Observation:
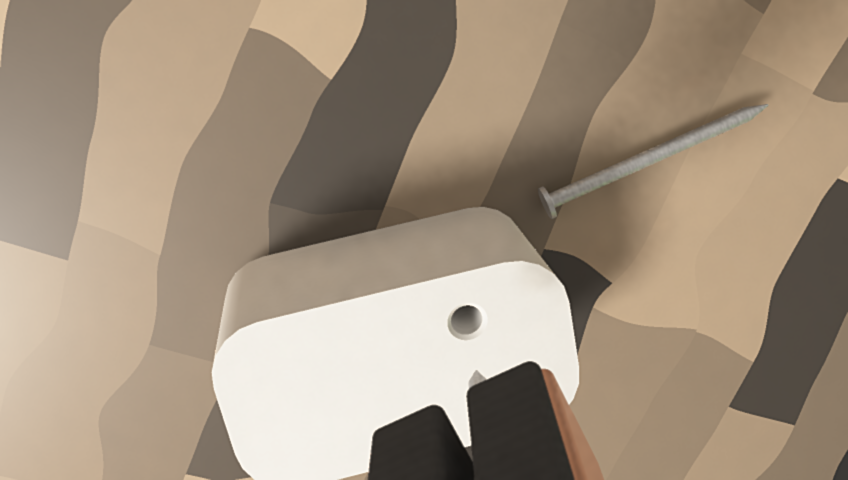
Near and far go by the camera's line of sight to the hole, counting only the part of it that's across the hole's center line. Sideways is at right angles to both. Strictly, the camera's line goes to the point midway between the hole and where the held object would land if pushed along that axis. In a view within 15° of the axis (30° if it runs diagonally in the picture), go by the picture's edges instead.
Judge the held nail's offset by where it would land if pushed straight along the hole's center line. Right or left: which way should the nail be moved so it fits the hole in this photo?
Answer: right
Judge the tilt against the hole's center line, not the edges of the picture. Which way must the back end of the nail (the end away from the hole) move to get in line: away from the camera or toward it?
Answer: Away from the camera
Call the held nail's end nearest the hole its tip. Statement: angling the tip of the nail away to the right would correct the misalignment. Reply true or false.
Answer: false
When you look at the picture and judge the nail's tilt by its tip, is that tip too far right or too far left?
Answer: The tip is too far right.
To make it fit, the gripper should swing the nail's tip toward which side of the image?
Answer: Left
